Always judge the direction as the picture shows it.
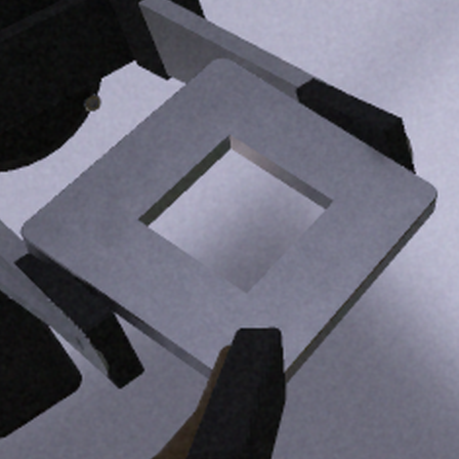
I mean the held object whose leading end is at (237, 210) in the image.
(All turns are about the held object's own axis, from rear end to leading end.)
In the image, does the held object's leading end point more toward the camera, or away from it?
Toward
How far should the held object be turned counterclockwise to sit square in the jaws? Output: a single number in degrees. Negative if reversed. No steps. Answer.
-12
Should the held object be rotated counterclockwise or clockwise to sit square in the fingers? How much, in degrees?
Clockwise, 12°
